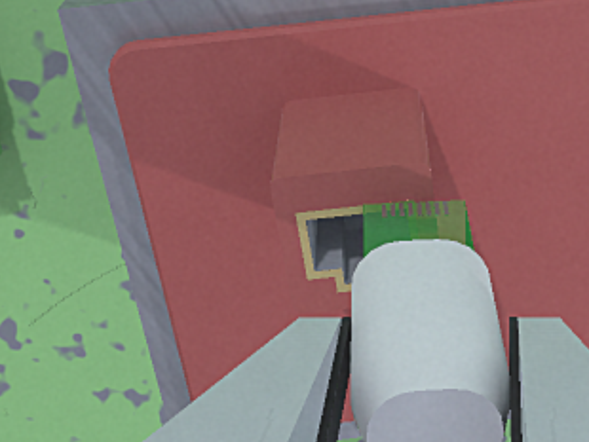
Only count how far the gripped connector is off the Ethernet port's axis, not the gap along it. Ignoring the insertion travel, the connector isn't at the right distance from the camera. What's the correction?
Move it farther from the camera.
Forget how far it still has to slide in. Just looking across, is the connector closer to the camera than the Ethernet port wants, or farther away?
closer
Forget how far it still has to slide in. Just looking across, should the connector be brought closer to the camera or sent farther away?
farther away
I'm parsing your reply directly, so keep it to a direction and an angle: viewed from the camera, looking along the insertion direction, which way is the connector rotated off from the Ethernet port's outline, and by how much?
clockwise 4.5°
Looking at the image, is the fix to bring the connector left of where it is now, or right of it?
The fix is to bring it left.
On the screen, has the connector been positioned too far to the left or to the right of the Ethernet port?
It has been positioned too far to the right.
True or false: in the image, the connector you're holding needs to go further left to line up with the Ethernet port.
True
